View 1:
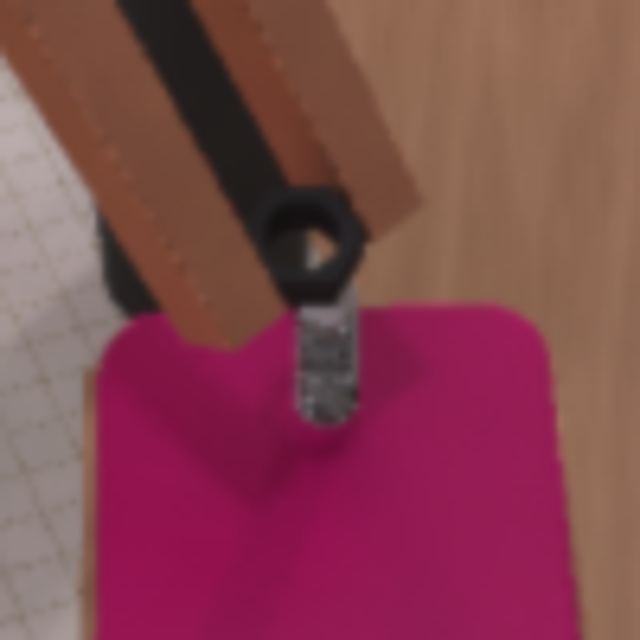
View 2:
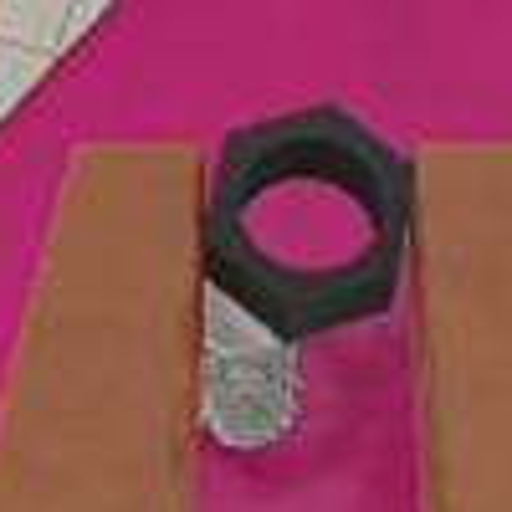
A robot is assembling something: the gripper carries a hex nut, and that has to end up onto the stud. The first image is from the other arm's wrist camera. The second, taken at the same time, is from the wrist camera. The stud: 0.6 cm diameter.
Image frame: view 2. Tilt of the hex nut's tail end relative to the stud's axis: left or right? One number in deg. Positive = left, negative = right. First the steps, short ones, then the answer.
Leading end at (304, 243)
10 mm back along its center line: (316, 161)
If it were straight, that would be at (304, 174)
The difference has a component of 12.7 px right
At about 21.44 px/mm, that's 12.7 / 21.44 = 0.6 mm
Its tail end leans asin(0.6 / 10) = 3° that way, so its leading end points left
Answer: -3
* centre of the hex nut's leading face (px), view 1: (301, 262)
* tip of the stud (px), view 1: (328, 298)
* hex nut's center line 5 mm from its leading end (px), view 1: (301, 234)
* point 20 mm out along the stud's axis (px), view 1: (329, 169)
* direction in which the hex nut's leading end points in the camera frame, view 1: [0.01, 0.53, 0.85]
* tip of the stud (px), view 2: (240, 300)
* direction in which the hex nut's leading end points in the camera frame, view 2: [-0.06, 0.37, 0.93]
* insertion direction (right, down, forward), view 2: [0.00, 0.30, 0.95]
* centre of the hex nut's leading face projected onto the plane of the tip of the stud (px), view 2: (304, 300)
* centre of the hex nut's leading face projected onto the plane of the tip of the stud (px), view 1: (301, 319)
